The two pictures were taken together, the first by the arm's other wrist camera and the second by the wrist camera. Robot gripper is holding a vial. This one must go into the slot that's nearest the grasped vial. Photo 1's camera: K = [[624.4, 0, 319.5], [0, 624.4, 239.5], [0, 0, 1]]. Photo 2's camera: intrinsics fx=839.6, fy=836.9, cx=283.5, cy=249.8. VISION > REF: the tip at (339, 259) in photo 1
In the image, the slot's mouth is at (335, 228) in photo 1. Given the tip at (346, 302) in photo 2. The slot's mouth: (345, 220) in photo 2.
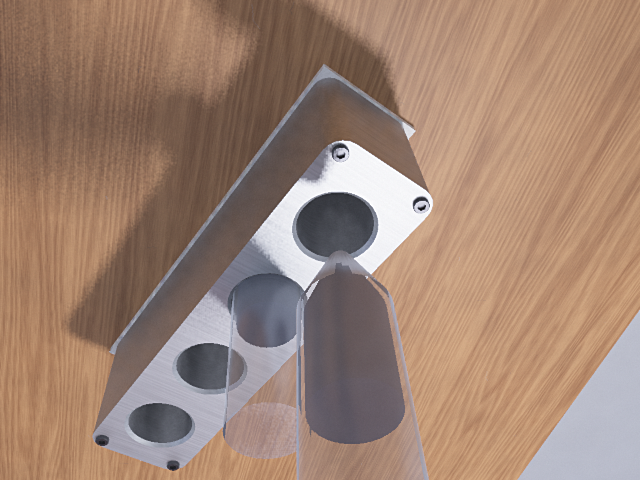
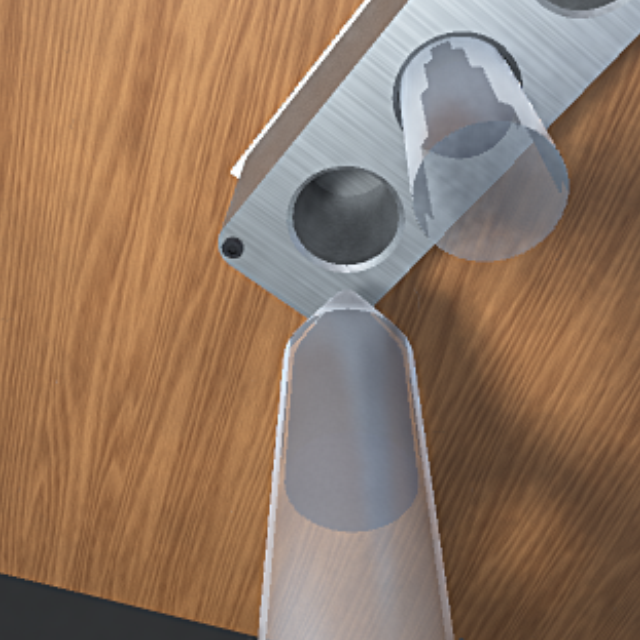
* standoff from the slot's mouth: 30 mm
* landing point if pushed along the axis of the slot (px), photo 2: (348, 247)
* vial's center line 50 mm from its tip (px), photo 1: (351, 373)
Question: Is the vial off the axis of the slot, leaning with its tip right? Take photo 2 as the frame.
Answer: no
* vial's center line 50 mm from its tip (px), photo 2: (350, 437)
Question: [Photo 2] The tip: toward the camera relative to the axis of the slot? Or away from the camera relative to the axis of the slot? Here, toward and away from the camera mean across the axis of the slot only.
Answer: away
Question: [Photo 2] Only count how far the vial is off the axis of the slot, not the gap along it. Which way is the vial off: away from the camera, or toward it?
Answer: away
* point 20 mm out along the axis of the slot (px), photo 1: (340, 261)
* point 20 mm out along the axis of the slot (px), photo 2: (343, 254)
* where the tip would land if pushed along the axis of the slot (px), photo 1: (332, 210)
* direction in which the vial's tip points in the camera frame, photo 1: [-0.03, -0.57, 0.82]
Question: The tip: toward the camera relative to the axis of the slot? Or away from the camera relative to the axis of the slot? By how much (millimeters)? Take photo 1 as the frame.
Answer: toward, 8 mm
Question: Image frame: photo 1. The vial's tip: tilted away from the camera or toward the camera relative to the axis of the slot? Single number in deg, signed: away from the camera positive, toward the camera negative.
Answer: 1.0
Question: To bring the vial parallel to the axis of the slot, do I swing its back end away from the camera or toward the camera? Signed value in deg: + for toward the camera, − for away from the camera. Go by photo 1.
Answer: -1.0
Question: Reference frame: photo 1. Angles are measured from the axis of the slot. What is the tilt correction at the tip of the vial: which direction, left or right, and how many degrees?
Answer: Left, 1.7°
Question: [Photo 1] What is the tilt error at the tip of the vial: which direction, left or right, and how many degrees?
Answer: Right, 1.7°
